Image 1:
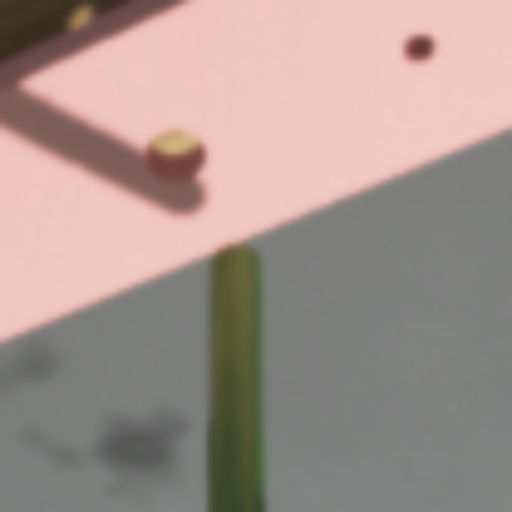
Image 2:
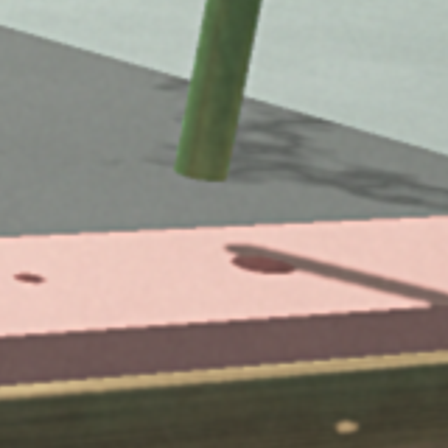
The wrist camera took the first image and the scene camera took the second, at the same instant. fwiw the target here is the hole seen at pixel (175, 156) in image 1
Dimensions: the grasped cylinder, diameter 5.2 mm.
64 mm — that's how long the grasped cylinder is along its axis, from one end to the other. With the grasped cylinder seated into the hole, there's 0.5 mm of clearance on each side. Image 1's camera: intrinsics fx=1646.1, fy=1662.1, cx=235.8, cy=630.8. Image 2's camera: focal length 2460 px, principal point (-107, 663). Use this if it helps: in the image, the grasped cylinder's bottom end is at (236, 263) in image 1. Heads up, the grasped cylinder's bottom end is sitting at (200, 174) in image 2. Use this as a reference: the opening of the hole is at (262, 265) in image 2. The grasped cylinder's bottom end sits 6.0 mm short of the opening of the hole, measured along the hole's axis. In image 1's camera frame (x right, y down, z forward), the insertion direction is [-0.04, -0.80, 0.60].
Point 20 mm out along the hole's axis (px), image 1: (179, 298)
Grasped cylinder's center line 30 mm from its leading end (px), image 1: (236, 493)
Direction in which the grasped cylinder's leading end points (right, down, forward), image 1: [0.00, -0.80, 0.60]
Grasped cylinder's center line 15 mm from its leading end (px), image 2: (231, 15)
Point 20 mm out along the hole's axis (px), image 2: (298, 49)
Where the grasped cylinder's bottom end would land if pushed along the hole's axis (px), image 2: (191, 235)
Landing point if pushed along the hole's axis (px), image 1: (233, 223)
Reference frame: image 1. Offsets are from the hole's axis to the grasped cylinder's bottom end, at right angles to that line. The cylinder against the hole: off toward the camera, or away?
away
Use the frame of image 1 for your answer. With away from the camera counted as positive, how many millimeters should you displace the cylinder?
-8.4 mm
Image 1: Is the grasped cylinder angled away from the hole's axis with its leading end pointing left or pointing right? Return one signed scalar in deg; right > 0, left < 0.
2
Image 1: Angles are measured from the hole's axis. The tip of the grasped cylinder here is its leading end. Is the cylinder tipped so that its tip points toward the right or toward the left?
Its tip points toward the right.
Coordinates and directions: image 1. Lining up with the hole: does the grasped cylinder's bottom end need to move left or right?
Left
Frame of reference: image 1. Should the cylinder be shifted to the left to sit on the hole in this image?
Yes
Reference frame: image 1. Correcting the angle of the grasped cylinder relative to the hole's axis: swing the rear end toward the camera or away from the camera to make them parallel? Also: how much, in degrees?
0°
